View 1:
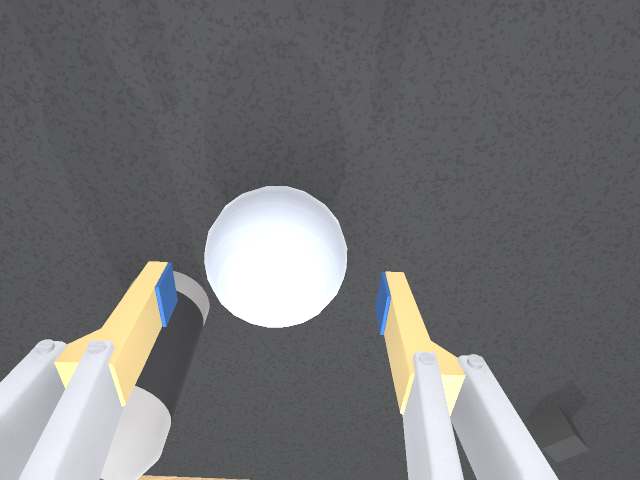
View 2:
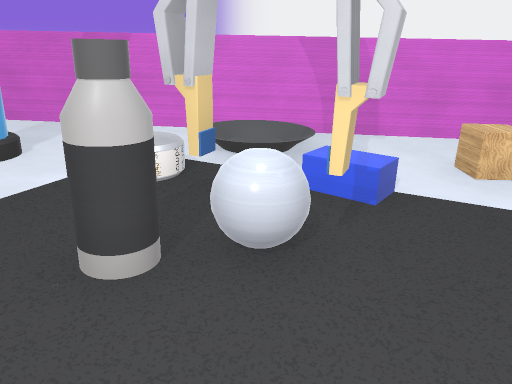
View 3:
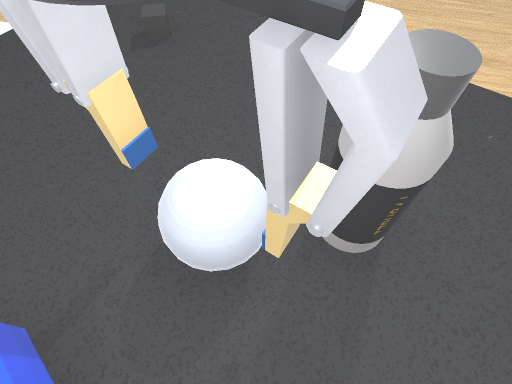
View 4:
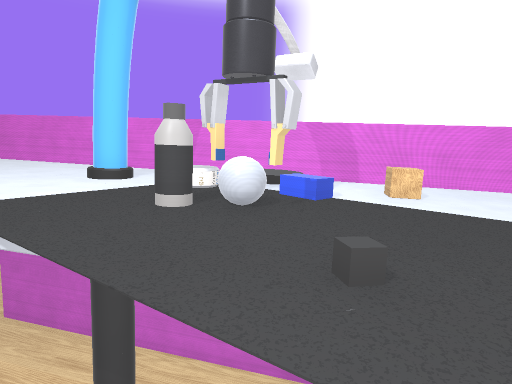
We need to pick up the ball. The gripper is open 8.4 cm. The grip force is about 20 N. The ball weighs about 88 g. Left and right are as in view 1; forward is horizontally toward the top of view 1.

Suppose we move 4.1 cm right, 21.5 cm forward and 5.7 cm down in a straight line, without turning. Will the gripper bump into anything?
Yes.
